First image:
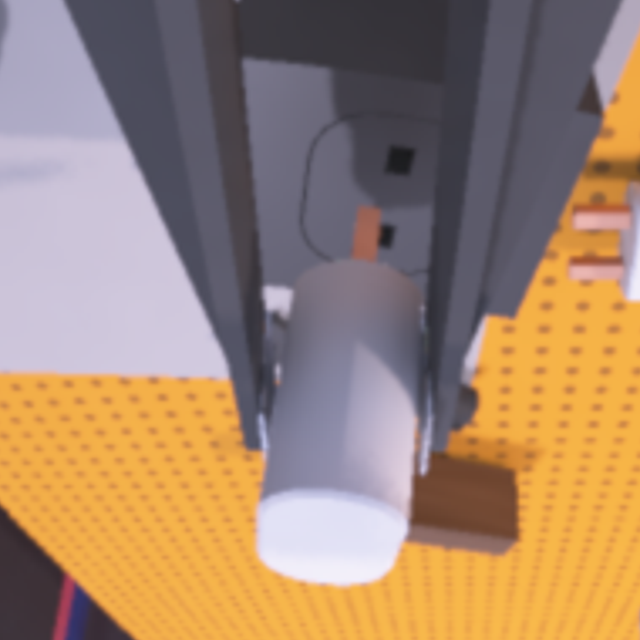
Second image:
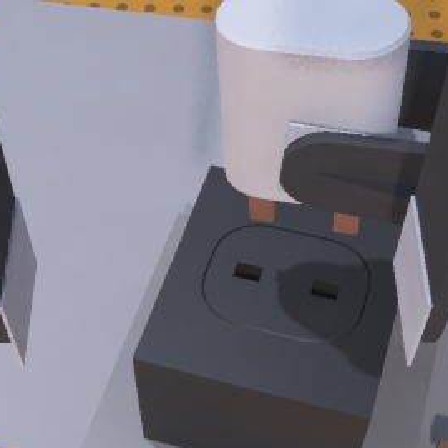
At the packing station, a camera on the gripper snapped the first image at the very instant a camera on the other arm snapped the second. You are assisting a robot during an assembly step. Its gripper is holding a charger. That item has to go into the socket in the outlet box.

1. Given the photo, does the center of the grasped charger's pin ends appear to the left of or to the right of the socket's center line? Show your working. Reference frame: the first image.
Tip at [361, 254], socket at [390, 200]
Gap along the axis ≈ 18.6 mm
Pushed straight in, it lands at [365, 189]
Its miss has a component of 25.6 px to the left
Scale that way ≈ 4.86 px/mm
Offset = 25.6 / 4.86 = 5.3 mm
=> Left
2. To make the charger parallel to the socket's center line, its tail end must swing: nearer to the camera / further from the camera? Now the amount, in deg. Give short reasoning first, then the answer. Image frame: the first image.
Tip at [361, 254]
50 mm back along its center line: [333, 491]
If it were straight, that would be at [347, 482]
The difference has a component of 10.2 px further from the camera
At about 2.92 px/mm, that's 10.2 / 2.92 = 3.5 mm
Its tail end leans asin(3.5 / 50) = 4° that way, so its tip points nearer to the camera
=> Nearer, 4 degrees
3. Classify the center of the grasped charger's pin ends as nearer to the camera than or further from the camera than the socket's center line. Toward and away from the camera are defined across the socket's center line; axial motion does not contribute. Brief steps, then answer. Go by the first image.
The first image: tip at [361, 254], socket at [390, 200]
The second image: tip at [304, 222], socket at [286, 281]
Let g be the gap along the axis, d the offset away from the first image's camera, and s the offset to the right in the first image
s ≈ -5.3 mm
In the first image it looks 10.7 mm out along the axis: 0.68 g + 0.73 d + 0.02 s = 10.7
In the second image it looks 2.8 mm across the axis (right is positive): -1.0 d - 0.03 s = 2.8
Solving: g = 18.7 mm, d = -2.6 mm
=> Nearer
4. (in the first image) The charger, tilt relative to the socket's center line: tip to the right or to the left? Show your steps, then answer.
Tip at [361, 254]
50 mm back along its center line: [333, 491]
If it were straight, that would be at [347, 482]
The difference has a component of 13.2 px to the left
At about 6.18 px/mm, that's 13.2 / 6.18 = 2.1 mm
Its tail end leans asin(2.1 / 50) = 2° that way, so its tip points to the right
=> Right
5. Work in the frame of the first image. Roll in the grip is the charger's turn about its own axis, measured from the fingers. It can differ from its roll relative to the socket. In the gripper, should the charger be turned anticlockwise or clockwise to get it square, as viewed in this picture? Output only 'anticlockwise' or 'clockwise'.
anticlockwise
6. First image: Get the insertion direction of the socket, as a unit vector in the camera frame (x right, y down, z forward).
[0.06, -0.89, 0.45]
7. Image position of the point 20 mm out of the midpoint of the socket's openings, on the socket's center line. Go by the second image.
[292, 233]
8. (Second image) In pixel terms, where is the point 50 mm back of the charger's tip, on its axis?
[310, 56]
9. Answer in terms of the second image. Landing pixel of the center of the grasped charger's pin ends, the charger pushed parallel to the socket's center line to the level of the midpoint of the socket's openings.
[298, 267]
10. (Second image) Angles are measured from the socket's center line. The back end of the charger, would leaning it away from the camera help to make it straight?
No
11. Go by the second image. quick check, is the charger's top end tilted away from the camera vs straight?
yes
